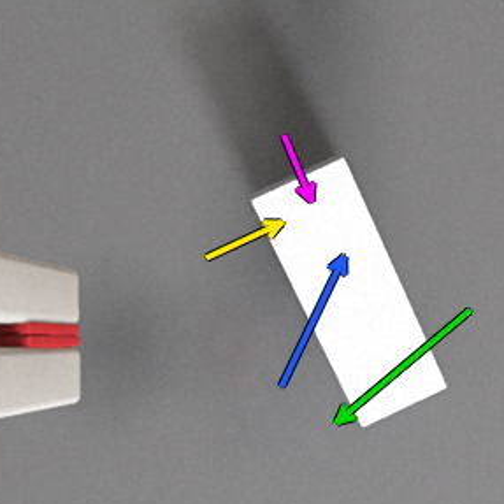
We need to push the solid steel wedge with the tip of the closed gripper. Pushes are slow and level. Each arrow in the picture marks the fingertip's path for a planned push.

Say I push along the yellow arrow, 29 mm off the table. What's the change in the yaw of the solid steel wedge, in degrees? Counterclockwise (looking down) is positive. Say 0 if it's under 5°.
-15
